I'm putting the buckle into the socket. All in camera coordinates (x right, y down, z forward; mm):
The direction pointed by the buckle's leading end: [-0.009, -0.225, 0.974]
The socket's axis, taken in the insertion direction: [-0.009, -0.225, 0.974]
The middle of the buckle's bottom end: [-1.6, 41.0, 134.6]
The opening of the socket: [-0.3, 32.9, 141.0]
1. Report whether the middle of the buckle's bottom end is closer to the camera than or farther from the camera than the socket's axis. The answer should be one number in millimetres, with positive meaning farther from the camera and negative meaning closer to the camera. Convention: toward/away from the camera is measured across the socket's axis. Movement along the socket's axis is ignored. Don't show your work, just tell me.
6.5
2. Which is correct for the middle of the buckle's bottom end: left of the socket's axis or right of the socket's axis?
Left
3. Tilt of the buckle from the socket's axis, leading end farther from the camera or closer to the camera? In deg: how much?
0°
